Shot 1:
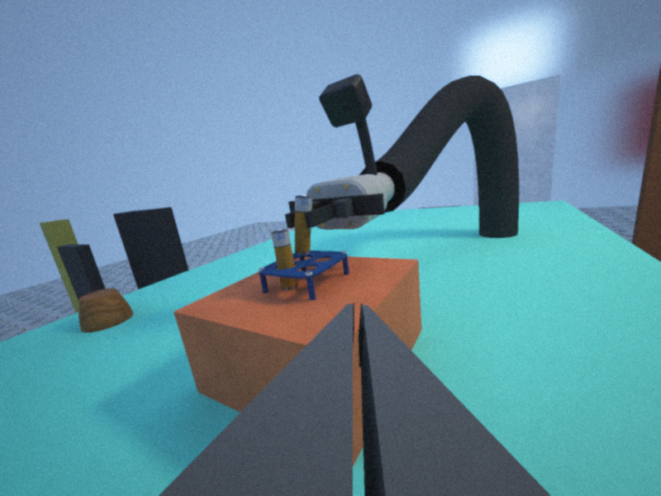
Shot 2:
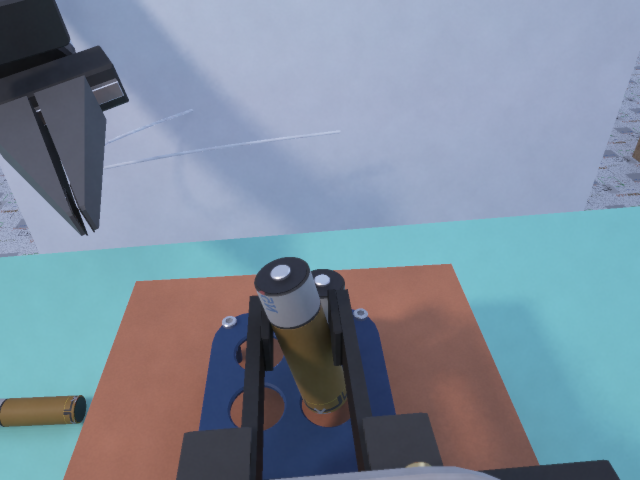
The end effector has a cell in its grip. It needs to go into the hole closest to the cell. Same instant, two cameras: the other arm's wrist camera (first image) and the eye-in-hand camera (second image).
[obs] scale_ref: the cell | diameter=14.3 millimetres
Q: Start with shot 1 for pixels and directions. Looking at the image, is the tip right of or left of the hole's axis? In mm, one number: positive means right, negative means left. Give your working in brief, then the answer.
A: Tip at x=302, y=252, hole at x=301, y=257
Gap along the axis ≈ 5.2 mm
Pushed straight in, it lands at x=303, y=257
Its miss has a component of 1.3 px right
Scale that way ≈ 1.11 px/mm
Offset = 1.3 / 1.11 = 1.2 mm
=> +1.2

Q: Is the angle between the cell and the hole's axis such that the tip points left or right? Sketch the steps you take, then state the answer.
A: Tip at x=302, y=252
50 mm back along its center line: x=303, y=196
If it were straight, that would be at x=293, y=196
The difference has a component of 9.9 px right
At about 1.18 px/mm, that's 9.9 / 1.18 = 8.4 mm
Its tail end leans asin(8.4 / 50) = 10° that way, so its tip points left
=> Left

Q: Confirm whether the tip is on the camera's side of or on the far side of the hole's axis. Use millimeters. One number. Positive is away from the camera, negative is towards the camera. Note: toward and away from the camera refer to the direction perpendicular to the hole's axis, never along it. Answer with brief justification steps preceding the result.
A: Shot 1: tip at x=302, y=252, hole at x=301, y=257
Shot 2: tip at x=326, y=393, hole at x=328, y=401
Let g be the gap along the axis, d the offset away from shot 1's camera, and s the offset to the right in shot 1
s ≈ 1.2 mm
In shot 1 it looks 5.1 mm out along the axis: 0.97 g + 0.26 d = 5.1
In shot 2 it looks 2.2 mm out along the axis: 0.58 g - 0.6 d - 0.55 s = 2.2
Solving: g = 5.2 mm, d = 0.3 mm
=> +0.3

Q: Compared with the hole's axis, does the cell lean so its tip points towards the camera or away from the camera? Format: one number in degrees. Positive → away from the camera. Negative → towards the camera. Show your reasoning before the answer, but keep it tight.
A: If it were straight, the cell would be seen about 76° from end-on
It's seen about 69° from end-on
Its tail end leans 76 - 69 = 7° towards the camera, so its tip points away from the camera
=> +7
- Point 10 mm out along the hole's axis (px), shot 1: x=300, y=247
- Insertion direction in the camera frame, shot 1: [0.12, 0.96, 0.27]
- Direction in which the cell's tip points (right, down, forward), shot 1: [-0.06, 0.93, 0.36]
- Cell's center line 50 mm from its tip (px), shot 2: x=281, y=274
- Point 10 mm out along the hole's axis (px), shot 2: x=328, y=381
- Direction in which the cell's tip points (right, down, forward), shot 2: [0.23, 0.77, 0.59]
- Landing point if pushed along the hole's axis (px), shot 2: x=326, y=404

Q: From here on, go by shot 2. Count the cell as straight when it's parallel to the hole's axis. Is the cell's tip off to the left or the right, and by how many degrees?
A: The right, 12°

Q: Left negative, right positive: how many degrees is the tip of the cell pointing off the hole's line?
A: 12°

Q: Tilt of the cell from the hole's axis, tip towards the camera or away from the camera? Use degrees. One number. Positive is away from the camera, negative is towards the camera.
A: +1

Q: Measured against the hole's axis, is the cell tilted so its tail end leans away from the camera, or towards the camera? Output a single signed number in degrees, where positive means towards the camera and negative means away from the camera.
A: +1
